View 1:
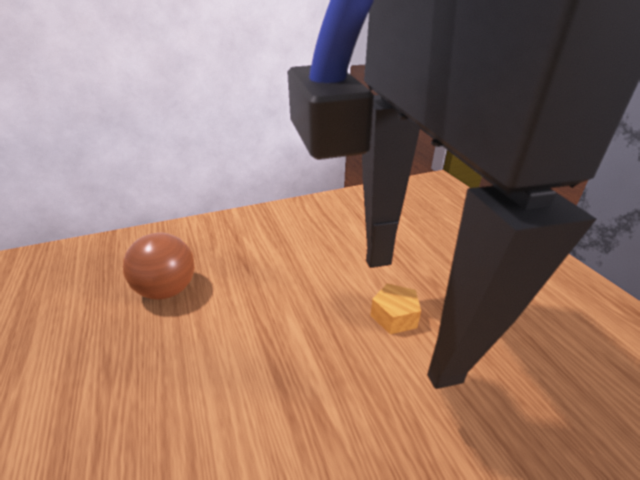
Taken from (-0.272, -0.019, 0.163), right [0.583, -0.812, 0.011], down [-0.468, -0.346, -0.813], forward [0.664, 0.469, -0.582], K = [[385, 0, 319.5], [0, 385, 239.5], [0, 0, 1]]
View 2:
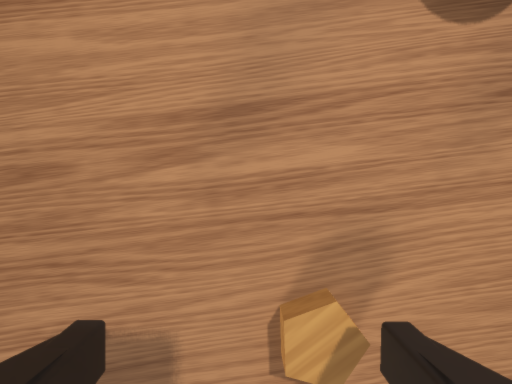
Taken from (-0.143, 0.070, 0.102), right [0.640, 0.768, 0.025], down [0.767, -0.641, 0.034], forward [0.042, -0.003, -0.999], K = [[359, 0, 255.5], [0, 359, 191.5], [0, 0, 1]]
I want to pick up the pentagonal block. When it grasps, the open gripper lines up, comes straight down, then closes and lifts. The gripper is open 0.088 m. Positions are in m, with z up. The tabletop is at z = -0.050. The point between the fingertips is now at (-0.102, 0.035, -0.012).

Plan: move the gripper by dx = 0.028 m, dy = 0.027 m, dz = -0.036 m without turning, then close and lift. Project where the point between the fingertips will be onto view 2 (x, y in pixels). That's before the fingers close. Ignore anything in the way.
(337, 316)

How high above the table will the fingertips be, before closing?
0.002 m

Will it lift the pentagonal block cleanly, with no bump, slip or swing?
Yes

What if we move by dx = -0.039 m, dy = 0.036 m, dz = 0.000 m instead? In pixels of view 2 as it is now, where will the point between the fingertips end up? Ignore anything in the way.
(252, 182)
